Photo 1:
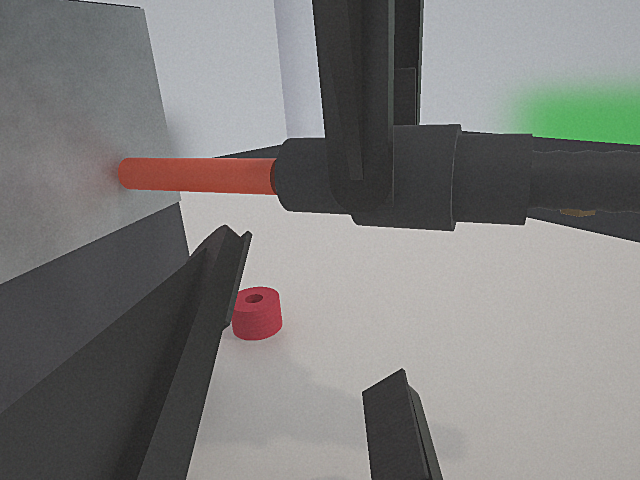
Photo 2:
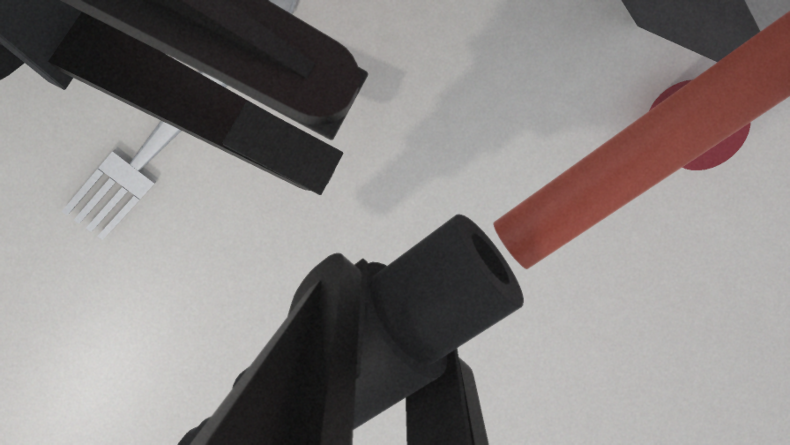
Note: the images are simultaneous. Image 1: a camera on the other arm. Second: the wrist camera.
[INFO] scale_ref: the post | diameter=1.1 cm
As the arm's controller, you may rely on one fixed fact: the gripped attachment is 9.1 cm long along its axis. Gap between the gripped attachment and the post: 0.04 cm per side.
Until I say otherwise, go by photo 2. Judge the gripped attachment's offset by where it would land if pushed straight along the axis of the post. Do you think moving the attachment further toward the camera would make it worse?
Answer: Yes
